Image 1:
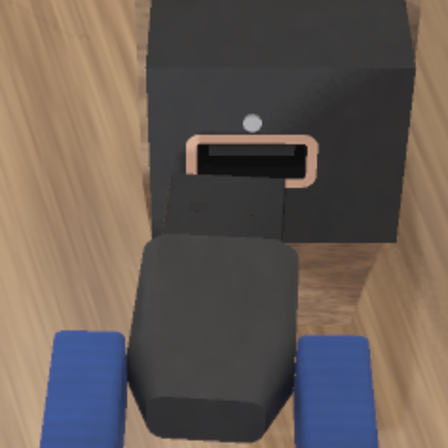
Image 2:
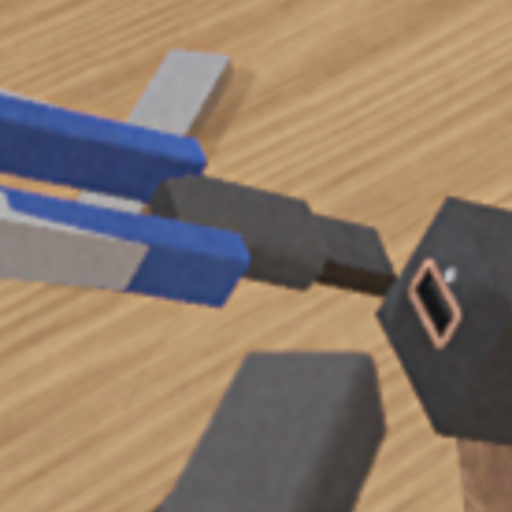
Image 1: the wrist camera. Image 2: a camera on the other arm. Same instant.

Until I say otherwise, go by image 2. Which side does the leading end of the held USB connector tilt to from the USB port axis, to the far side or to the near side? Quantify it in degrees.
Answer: Near side, 3 degrees
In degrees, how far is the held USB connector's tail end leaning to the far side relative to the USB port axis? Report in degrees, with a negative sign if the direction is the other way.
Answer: 3
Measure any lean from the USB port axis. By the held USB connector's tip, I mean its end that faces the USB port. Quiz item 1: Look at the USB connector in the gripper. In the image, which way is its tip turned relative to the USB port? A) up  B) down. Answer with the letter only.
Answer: B
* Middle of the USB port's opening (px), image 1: x=251, y=161
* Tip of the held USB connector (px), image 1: x=228, y=191
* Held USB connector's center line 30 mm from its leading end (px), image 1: x=208, y=392
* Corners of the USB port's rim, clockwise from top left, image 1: x=196, y=143, x=307, y=143, x=305, y=179, x=196, y=178
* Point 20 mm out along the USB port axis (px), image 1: x=252, y=277
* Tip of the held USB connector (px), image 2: x=380, y=263
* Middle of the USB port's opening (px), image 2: x=434, y=302
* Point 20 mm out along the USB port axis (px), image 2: x=315, y=280
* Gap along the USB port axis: 10 mm
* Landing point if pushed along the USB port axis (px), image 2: x=439, y=274
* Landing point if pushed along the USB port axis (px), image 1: x=228, y=136
